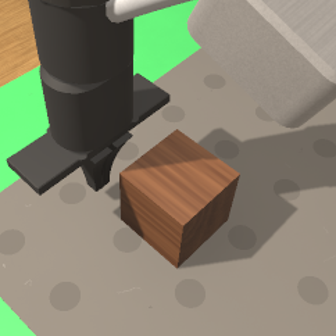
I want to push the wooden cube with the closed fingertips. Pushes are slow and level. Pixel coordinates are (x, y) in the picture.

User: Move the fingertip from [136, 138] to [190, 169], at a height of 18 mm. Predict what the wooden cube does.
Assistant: It slides, and turns clockwise by about 25° (seen from above).
